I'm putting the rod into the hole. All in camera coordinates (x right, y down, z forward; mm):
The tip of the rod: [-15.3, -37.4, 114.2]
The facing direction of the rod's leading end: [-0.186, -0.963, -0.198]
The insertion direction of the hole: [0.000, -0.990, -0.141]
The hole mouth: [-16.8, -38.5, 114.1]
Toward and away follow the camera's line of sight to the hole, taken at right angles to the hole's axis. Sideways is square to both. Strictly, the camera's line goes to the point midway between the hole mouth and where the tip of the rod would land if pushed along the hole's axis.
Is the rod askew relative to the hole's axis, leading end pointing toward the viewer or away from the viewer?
Toward
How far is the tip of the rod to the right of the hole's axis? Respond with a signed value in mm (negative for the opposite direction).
1.5
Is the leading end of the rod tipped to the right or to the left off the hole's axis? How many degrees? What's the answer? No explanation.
11° left
